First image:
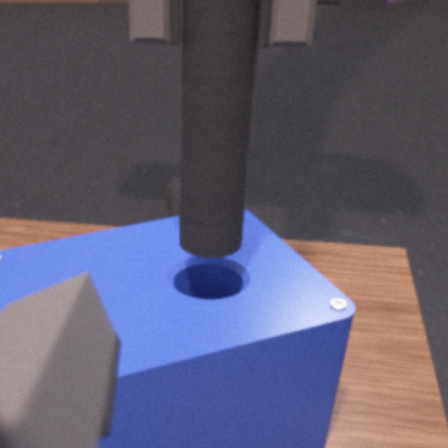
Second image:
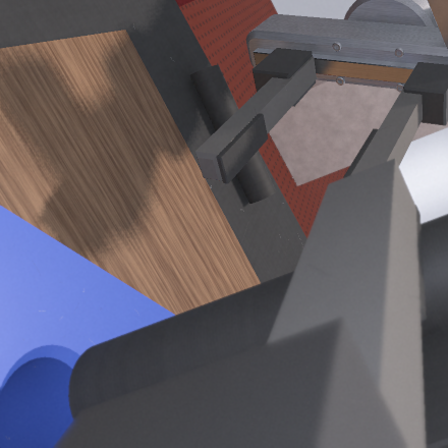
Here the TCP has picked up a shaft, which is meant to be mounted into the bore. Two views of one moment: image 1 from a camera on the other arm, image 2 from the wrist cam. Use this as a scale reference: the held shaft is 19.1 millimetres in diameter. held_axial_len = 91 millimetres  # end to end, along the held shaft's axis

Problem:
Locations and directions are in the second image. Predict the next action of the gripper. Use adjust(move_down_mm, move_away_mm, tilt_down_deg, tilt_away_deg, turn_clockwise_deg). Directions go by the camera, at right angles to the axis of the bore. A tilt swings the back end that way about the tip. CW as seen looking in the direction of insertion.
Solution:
adjust(-0.1, 0.1, 0, 0, 0)
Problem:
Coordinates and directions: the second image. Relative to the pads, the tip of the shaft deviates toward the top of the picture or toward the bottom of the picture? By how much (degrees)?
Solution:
0°
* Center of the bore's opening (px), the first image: (208, 276)
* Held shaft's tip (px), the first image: (210, 242)
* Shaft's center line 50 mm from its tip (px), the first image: (219, 68)
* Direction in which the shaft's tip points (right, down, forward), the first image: [0.02, 0.79, 0.61]
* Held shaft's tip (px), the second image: (107, 392)
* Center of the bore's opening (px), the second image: (54, 411)
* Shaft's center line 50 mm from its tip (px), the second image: (340, 308)
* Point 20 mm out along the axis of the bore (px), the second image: (143, 379)
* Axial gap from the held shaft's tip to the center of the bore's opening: 12.1 mm
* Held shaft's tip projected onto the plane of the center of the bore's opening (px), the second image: (54, 411)
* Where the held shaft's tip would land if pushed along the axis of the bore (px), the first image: (208, 276)
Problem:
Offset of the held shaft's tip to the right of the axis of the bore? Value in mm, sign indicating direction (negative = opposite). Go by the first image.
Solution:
0.0
